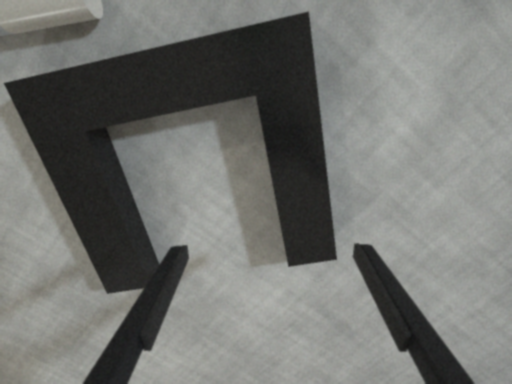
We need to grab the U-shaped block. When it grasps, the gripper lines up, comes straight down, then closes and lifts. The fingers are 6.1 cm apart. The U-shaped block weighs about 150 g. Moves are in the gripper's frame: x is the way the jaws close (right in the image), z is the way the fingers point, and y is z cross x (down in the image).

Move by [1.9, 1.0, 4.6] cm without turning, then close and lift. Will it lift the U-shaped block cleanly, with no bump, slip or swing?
Yes.
